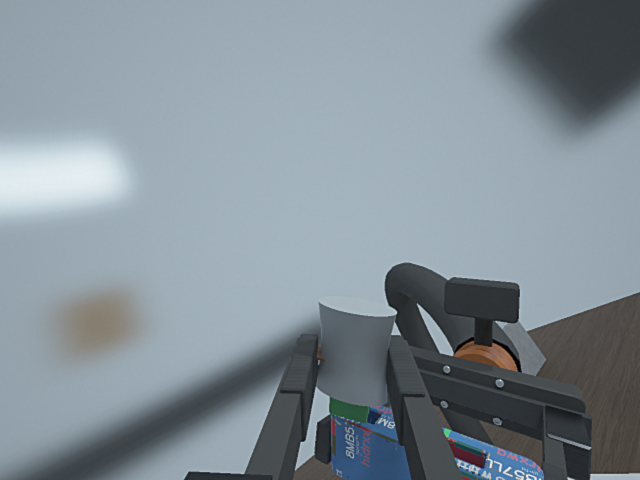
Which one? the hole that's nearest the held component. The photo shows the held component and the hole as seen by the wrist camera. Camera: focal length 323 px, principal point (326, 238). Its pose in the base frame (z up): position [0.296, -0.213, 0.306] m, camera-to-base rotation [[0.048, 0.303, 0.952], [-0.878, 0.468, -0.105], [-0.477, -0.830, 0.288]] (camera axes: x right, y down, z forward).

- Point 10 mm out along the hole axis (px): (360, 390)
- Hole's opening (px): (360, 411)
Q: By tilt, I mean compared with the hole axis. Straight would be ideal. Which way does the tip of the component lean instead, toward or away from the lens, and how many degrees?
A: Away from the lens, 9°
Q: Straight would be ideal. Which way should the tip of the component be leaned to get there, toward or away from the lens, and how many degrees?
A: Toward the lens, 9°
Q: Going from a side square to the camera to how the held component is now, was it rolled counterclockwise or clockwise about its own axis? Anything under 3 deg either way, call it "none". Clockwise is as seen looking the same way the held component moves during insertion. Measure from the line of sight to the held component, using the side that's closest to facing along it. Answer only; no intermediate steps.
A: Clockwise
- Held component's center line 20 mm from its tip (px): (351, 371)
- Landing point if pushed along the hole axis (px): (349, 423)
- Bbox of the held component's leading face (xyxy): [329, 401, 368, 423]
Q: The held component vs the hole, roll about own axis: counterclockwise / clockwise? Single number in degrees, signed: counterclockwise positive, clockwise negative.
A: 16
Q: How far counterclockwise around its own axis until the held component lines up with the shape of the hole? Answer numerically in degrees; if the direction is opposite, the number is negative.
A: -16
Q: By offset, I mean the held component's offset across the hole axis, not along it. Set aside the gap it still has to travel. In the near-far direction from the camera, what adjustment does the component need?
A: Move it farther from the camera.
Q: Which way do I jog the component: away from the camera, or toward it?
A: away
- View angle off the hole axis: 55 deg
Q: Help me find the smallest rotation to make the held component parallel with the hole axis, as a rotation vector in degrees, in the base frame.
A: [-3, 8, 3]
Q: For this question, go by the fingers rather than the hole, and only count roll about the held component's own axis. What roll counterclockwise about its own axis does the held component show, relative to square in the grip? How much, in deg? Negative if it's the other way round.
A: -14
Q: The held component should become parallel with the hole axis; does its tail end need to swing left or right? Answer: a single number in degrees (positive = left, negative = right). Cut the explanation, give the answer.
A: 4
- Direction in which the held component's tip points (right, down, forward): [-0.04, 0.96, 0.26]
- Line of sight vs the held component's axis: 47 deg
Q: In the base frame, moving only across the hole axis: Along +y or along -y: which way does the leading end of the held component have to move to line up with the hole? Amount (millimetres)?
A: 6.1 mm -y
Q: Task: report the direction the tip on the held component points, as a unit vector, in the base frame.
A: [0.54, 0.45, -0.71]
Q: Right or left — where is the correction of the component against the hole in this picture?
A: Right
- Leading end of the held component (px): (349, 412)
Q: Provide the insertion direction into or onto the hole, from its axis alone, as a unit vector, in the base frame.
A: [0.41, 0.44, -0.80]
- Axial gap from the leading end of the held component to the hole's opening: 4.8 mm
